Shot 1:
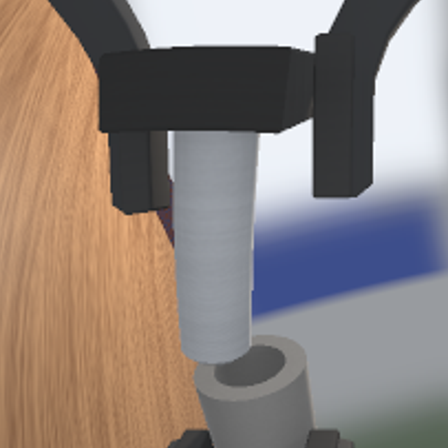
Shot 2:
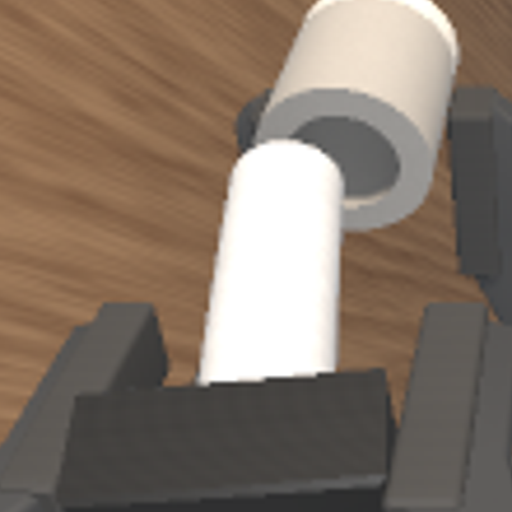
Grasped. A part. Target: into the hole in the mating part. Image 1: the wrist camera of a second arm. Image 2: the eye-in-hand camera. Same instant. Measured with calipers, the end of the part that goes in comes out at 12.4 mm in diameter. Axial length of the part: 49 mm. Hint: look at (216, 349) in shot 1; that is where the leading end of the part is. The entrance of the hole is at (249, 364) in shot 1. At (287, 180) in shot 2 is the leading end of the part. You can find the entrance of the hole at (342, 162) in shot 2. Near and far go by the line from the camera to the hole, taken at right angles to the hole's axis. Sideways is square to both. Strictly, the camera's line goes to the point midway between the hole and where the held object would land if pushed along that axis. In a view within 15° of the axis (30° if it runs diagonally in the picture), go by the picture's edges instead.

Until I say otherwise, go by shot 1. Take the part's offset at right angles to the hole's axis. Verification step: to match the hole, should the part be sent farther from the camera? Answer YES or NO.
NO

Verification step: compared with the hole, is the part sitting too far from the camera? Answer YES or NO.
YES
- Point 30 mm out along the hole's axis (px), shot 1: (218, 194)
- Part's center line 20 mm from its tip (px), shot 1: (213, 238)
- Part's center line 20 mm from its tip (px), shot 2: (273, 314)
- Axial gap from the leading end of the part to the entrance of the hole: 0.33 cm
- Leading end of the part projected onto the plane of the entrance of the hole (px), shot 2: (294, 161)
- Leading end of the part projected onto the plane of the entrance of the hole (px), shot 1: (220, 365)
